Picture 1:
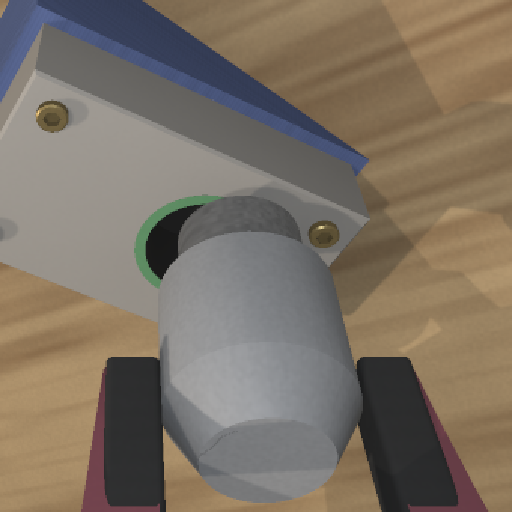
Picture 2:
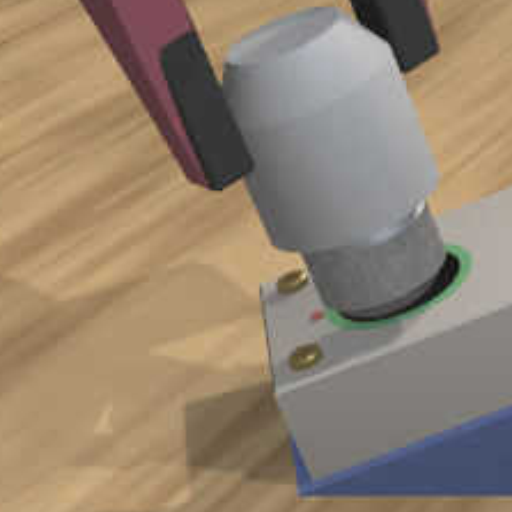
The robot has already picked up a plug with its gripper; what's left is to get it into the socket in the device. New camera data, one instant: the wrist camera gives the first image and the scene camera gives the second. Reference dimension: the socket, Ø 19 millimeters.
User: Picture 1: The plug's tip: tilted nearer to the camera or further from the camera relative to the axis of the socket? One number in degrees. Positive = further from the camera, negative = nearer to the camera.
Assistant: -1
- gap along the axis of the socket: 4 mm

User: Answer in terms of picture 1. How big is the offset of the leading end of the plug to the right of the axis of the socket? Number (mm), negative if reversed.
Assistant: 6

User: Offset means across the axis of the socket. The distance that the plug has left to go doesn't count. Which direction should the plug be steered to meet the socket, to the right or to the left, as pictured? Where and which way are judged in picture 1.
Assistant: It should be steered to the left.
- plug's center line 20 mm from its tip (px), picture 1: [250, 330]
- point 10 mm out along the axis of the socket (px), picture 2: [373, 226]
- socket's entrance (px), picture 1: [203, 249]

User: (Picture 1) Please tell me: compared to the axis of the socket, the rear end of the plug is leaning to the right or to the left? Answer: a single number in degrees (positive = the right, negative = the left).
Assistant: -1
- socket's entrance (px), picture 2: [397, 285]
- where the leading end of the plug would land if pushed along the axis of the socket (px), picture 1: [235, 215]
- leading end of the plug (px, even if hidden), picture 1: [237, 230]
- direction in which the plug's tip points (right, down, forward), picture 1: [0.02, -0.53, 0.85]

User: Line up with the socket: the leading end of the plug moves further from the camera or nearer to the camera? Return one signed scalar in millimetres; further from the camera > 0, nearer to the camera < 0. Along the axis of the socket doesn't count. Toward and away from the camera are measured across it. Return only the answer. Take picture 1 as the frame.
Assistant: 6

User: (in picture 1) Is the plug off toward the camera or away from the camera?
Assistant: toward the camera
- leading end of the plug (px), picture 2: [390, 292]
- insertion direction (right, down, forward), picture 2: [0.35, 0.79, 0.50]
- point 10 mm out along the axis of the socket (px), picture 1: [207, 294]
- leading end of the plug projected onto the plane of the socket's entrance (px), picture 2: [399, 313]
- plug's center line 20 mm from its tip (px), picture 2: [337, 166]

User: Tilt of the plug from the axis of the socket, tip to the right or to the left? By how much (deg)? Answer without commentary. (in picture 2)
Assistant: 0°
